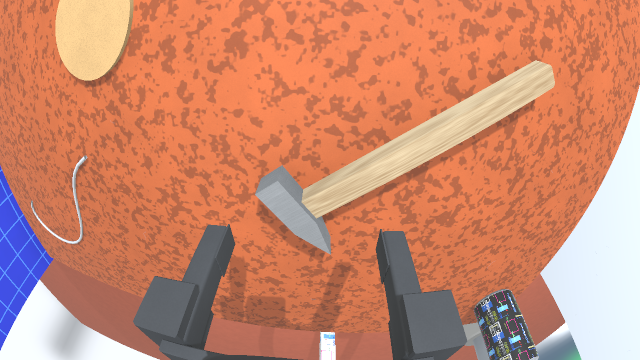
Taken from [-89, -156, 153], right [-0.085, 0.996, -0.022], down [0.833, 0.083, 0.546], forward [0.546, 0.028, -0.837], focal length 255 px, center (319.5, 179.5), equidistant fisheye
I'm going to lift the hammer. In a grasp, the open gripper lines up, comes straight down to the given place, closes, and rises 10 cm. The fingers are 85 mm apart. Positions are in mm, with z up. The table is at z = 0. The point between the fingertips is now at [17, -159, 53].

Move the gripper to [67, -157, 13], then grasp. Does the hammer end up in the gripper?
Yes

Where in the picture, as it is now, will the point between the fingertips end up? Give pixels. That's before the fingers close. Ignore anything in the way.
[307, 246]
